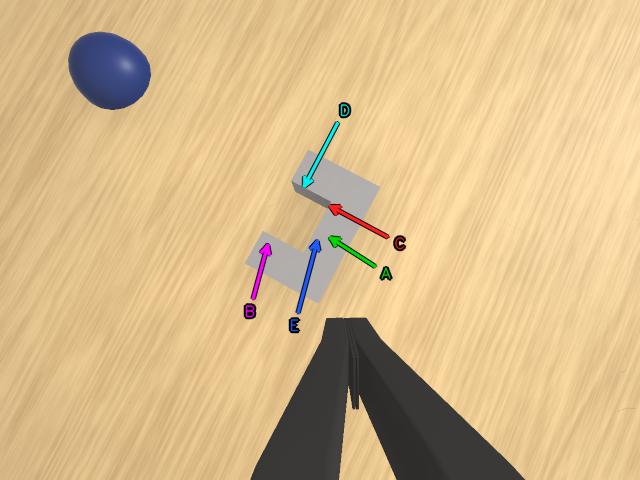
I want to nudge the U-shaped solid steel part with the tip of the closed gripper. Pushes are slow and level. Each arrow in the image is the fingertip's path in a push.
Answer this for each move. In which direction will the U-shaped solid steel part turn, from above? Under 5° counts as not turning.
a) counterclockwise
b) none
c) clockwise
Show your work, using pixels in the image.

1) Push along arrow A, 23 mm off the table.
Center of mass: [318, 230]
Path: [374, 266] to [330, 238]
Looking along the push, its line passes 1 mm left of the center of mass.
That leaves almost no lever to turn it.
Answer: b
